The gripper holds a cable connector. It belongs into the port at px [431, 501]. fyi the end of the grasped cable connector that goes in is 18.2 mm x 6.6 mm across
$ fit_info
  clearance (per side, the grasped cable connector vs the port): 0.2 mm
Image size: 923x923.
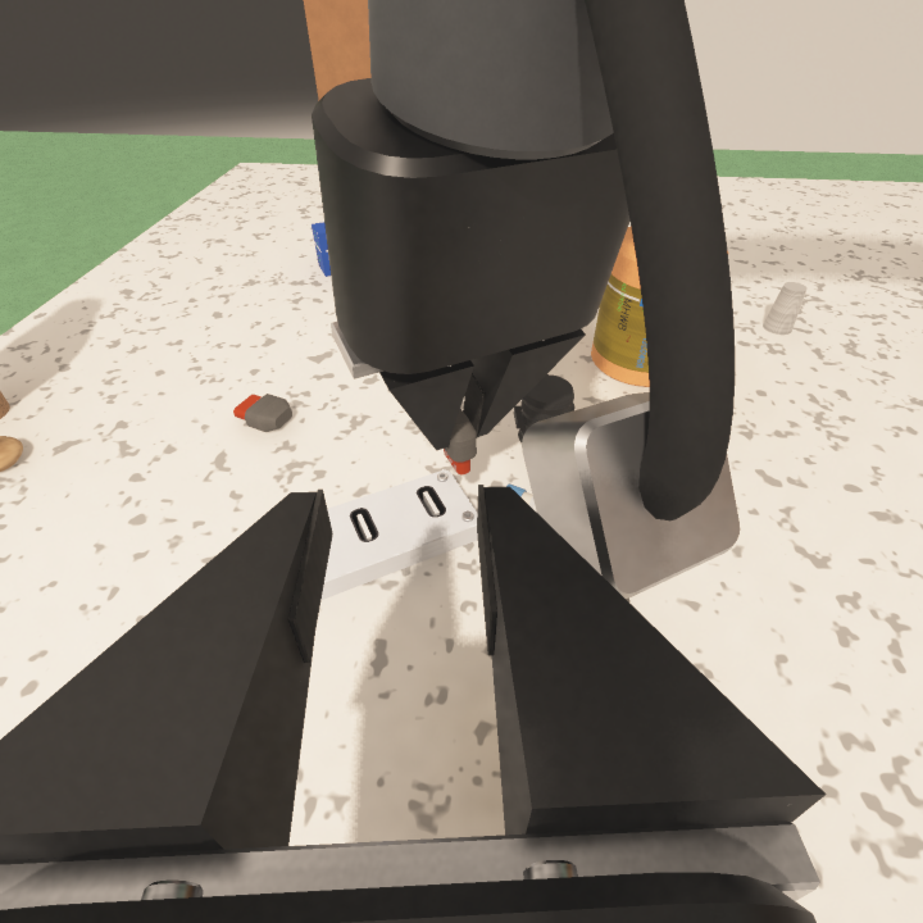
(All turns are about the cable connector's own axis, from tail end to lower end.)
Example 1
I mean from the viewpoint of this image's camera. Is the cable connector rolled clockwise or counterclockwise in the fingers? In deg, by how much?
0°
